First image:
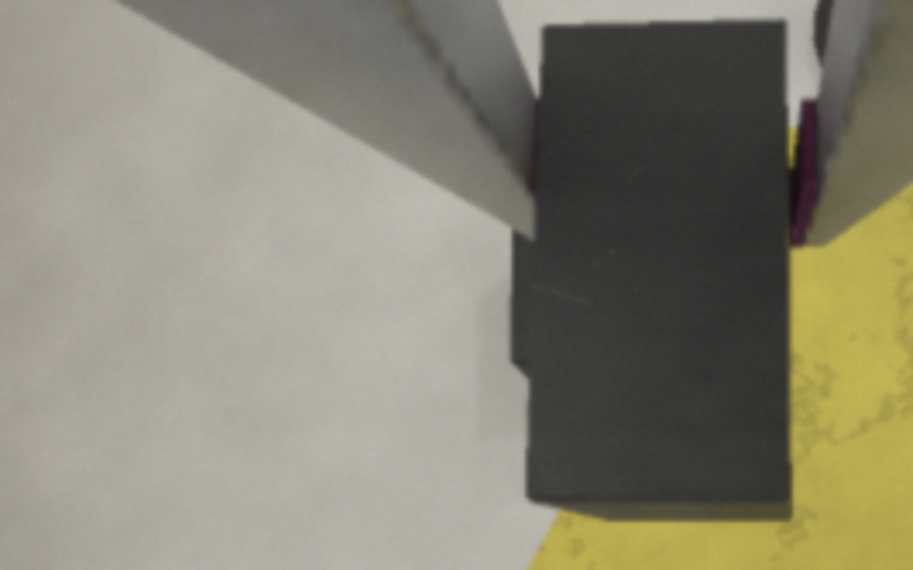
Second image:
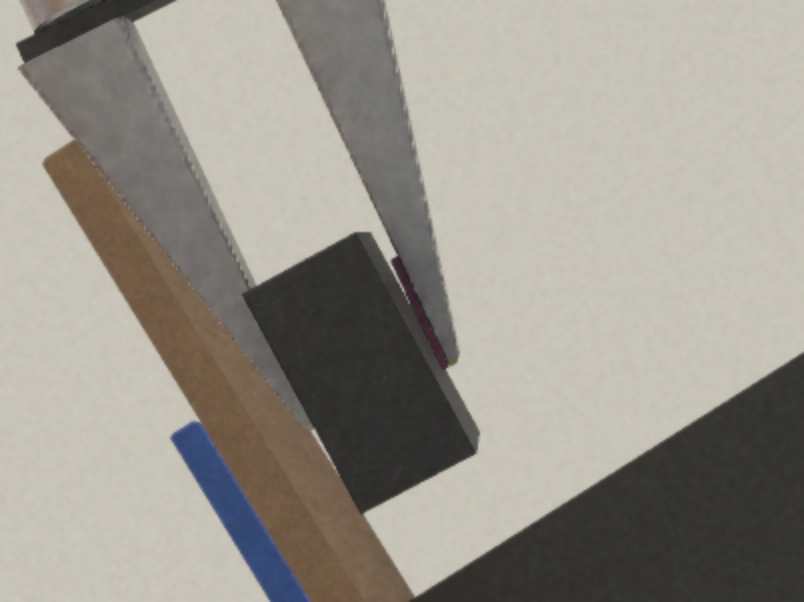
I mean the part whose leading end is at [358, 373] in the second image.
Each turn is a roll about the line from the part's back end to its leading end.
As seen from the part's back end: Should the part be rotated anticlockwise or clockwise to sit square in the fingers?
Anticlockwise
